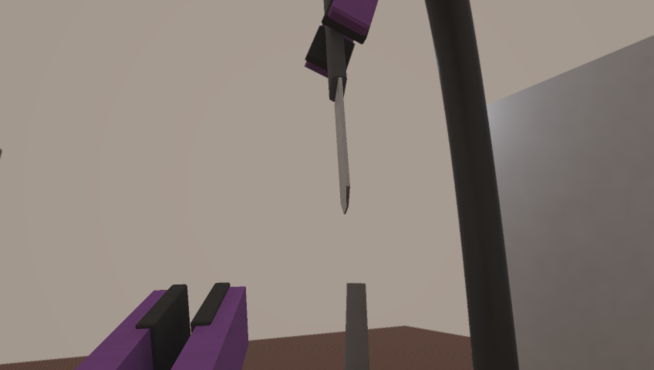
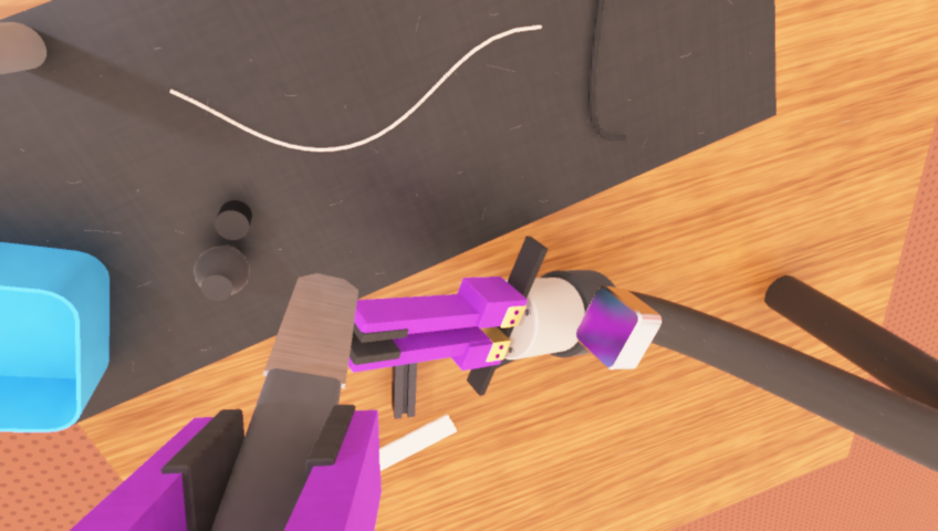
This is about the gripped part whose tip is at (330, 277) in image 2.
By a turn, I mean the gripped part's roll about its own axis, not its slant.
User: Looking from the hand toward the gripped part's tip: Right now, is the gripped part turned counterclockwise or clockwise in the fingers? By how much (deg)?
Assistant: Clockwise, 18°

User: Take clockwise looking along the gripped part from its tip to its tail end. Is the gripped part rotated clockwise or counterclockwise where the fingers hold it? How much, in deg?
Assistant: Counterclockwise, 18°

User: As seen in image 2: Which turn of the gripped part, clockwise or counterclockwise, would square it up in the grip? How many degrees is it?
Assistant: Counterclockwise, 18°

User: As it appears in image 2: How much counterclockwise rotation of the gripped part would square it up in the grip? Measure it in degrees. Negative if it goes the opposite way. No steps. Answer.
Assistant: 18
